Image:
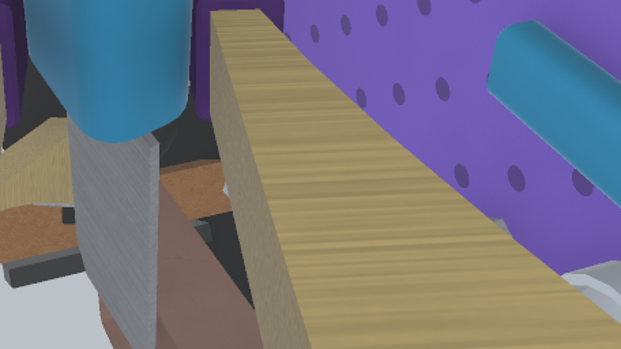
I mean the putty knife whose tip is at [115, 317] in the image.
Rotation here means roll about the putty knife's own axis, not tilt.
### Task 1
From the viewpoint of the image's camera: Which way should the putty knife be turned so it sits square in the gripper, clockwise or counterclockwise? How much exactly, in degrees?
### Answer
clockwise, 28°
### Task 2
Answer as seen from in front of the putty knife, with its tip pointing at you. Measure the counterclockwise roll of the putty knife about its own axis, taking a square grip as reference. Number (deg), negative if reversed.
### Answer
-28
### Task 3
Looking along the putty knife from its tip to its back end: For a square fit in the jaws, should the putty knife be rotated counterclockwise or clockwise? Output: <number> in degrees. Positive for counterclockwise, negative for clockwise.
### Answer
+28
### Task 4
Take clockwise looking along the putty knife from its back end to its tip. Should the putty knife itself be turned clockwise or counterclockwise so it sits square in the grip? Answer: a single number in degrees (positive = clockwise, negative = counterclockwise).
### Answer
+28
